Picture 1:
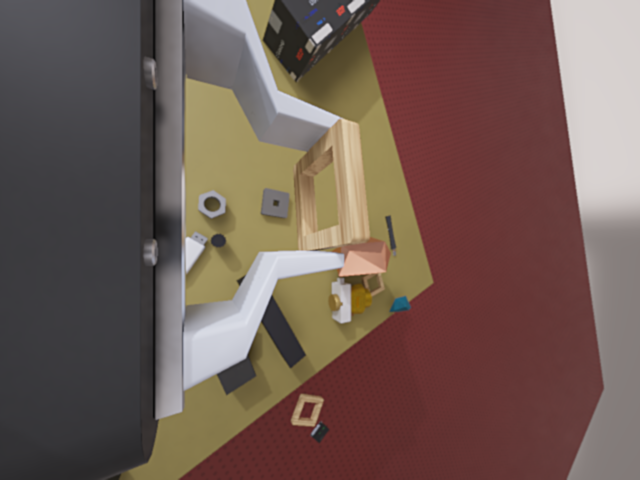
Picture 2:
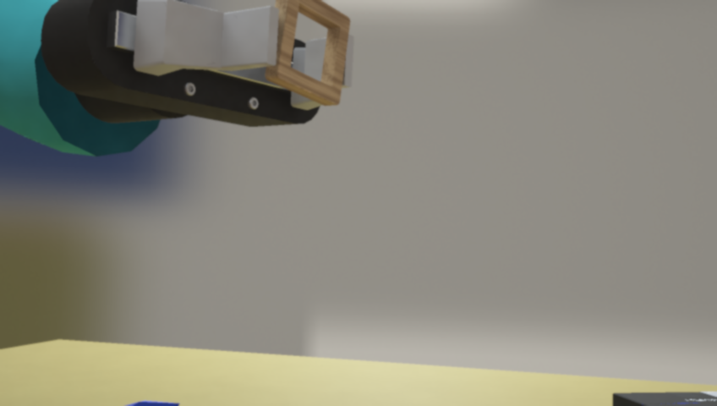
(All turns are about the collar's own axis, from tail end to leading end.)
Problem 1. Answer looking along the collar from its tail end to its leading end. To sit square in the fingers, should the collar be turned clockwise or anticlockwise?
clockwise
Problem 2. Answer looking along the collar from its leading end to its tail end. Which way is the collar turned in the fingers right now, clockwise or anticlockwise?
clockwise
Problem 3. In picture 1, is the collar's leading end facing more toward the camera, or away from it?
away
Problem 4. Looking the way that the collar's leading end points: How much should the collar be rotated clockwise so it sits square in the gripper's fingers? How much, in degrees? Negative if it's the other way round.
7
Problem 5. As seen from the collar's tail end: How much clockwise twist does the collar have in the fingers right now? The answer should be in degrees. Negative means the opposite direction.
-7
